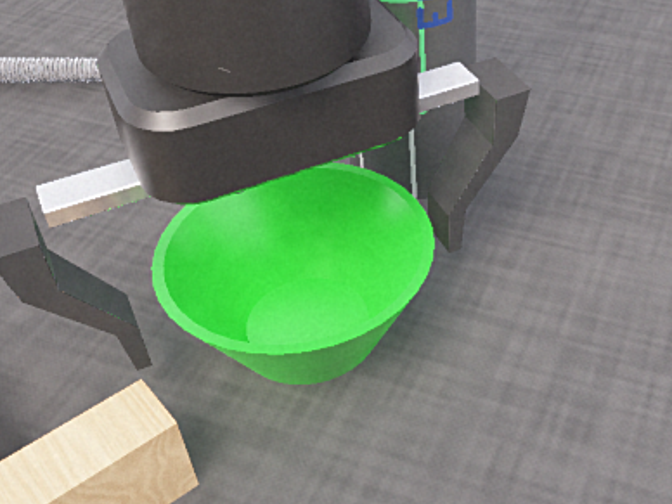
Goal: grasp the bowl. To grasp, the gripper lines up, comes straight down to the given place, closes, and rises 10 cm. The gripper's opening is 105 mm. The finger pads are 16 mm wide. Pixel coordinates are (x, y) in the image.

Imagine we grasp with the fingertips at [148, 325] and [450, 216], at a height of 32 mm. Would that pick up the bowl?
Yes.
